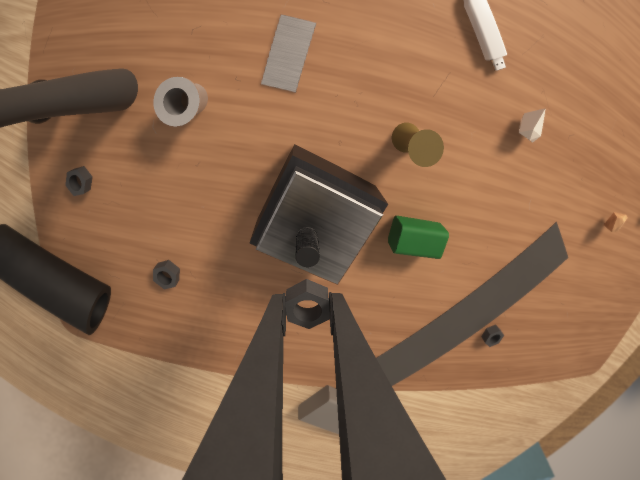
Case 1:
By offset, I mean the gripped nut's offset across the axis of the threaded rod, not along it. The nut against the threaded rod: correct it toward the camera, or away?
toward the camera
